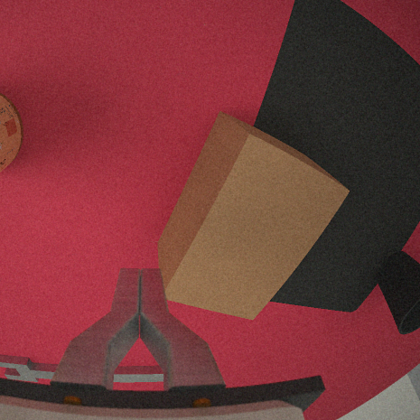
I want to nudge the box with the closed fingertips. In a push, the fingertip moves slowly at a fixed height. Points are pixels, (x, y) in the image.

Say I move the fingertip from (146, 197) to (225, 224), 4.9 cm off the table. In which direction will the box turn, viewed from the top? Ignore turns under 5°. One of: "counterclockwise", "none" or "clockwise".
none
